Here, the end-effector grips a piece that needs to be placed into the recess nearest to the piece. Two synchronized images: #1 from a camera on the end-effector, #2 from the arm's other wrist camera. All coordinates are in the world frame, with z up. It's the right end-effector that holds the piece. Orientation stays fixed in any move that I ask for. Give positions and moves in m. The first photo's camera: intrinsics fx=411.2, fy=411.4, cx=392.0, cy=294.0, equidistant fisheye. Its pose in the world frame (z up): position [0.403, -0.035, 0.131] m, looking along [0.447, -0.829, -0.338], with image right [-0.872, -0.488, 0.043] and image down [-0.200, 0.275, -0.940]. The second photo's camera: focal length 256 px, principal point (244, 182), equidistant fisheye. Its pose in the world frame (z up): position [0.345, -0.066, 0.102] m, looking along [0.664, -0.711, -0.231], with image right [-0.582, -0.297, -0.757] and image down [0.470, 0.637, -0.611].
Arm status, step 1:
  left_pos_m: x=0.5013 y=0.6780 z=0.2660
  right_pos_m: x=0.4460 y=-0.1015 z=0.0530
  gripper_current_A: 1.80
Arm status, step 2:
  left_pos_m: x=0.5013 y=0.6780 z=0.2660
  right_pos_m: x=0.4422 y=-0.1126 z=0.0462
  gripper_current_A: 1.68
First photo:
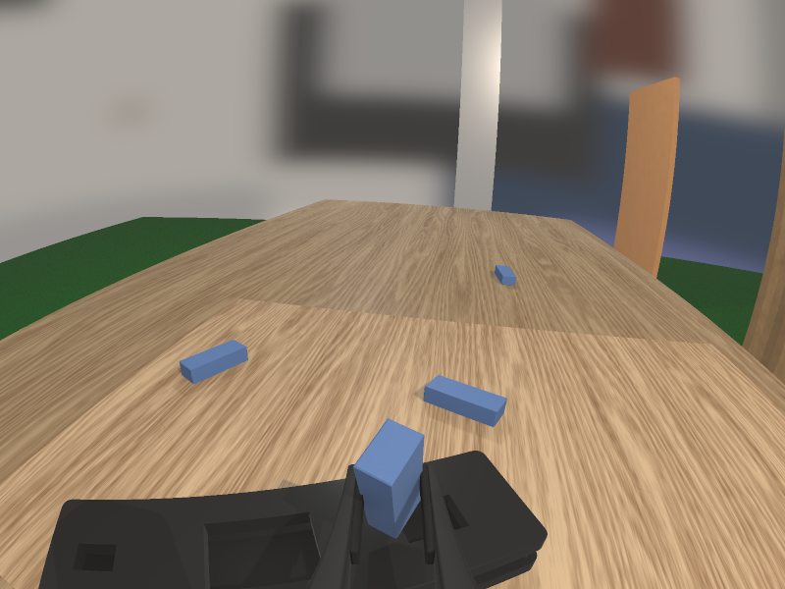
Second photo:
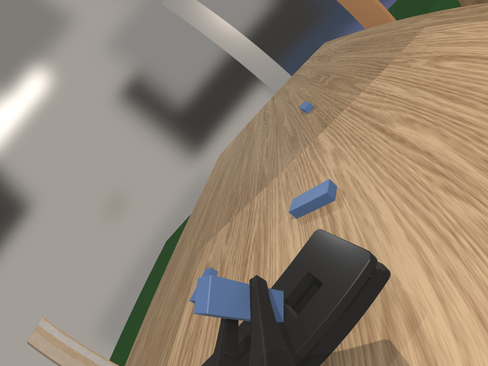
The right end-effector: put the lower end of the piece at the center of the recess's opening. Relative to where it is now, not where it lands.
x=-0.0089 y=-0.0093 z=-0.0069
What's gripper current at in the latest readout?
1.68 A
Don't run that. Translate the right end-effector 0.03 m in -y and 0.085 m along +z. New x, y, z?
x=0.4422 y=-0.1426 z=0.1312
